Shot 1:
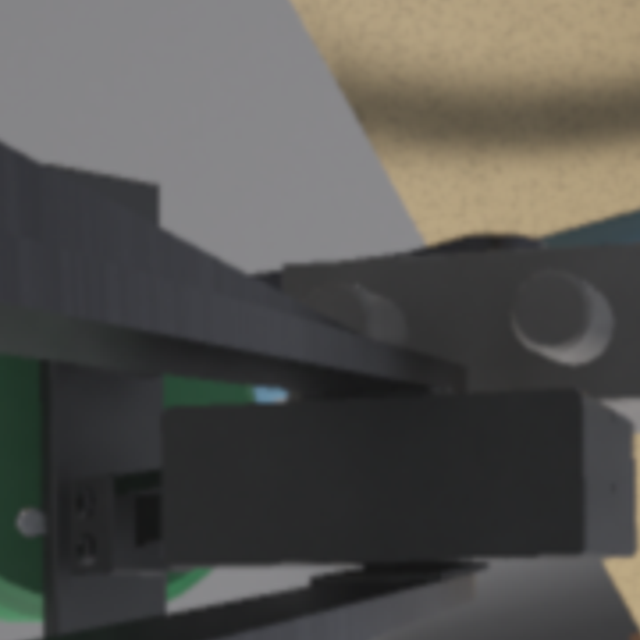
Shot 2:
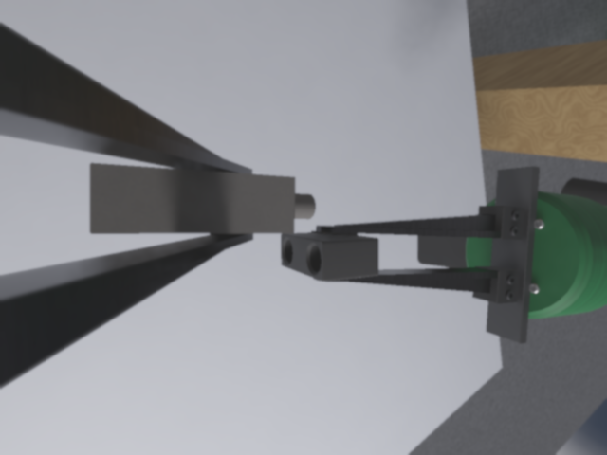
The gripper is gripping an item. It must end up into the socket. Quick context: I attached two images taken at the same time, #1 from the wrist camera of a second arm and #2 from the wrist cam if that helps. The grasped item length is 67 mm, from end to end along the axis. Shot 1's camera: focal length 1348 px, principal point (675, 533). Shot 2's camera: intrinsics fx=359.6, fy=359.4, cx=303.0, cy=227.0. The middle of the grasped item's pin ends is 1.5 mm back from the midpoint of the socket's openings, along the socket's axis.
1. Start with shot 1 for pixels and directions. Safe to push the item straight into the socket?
Not yet. Tilt the item's rear end 2.6° toward the bottom of the picture, pivoting on its leading end. Shift the item 16.9 mm toward the bottom of the picture and 8.6 mm toward the viewer. Then push it straight in.

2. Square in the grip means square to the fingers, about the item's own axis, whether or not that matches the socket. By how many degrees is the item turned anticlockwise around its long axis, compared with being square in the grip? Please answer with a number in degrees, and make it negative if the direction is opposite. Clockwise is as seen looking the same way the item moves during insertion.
0.6
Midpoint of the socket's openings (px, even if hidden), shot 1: (455, 494)
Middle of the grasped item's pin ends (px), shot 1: (439, 316)
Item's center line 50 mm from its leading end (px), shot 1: (563, 366)
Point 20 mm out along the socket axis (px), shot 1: (508, 502)
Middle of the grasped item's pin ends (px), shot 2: (297, 206)
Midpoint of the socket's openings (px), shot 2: (299, 255)
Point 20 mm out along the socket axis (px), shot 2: (250, 258)
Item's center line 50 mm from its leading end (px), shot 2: (156, 202)
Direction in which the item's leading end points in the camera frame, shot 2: [0.91, 0.01, 0.42]
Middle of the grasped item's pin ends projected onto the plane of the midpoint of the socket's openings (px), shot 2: (300, 206)
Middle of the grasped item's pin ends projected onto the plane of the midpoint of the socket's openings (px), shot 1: (435, 314)

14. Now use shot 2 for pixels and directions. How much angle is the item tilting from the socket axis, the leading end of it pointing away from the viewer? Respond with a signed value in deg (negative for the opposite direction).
-1.4
